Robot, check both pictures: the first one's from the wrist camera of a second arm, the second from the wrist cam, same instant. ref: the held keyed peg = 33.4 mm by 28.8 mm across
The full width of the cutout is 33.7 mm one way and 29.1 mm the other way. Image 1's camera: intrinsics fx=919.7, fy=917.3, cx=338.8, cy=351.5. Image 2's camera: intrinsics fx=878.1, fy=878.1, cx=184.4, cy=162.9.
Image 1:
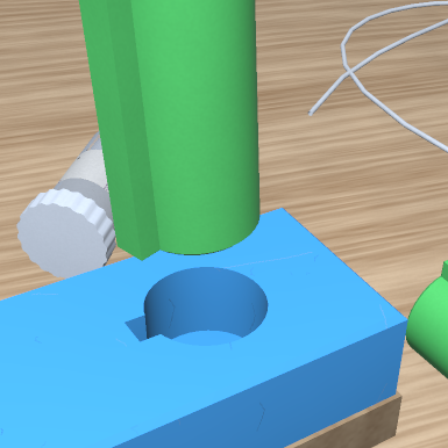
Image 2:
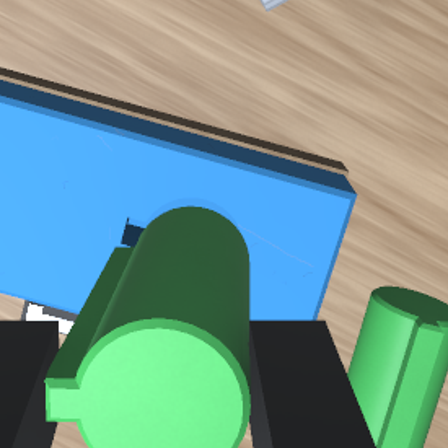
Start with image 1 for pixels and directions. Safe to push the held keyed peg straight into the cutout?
No. Swing the held keyed peg's rear end 2° right, pivoting on its tip. Turn it 15° clockwise, as seen from its rear end. Move the held keyed peg 1.9 mm right and 3.1 mm closer to the camera. Then push it straight in.
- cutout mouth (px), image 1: (206, 304)
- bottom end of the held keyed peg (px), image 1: (195, 219)
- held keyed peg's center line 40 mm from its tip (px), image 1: (181, 47)
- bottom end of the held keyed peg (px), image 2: (191, 261)
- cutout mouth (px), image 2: (191, 249)
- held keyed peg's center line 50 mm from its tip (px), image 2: (175, 336)
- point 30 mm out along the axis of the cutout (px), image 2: (187, 285)
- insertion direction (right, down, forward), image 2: [0.04, -0.20, 0.98]
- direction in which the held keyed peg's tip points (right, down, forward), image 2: [0.07, -0.18, 0.98]
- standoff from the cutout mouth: 22.1 mm
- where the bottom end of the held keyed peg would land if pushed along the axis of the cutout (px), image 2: (194, 236)
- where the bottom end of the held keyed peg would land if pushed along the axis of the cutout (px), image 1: (197, 296)

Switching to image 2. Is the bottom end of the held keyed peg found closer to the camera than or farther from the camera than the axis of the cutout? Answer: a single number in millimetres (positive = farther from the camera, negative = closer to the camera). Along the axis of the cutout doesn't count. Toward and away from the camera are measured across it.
-3.6

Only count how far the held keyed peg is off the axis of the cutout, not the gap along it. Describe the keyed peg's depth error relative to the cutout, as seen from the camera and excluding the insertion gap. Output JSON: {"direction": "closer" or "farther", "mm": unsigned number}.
{"direction": "closer", "mm": 3.6}

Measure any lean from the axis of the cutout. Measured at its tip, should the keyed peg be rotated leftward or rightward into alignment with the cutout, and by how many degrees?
Leftward, 2°

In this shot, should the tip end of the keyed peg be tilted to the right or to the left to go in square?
It should be tilted to the left.
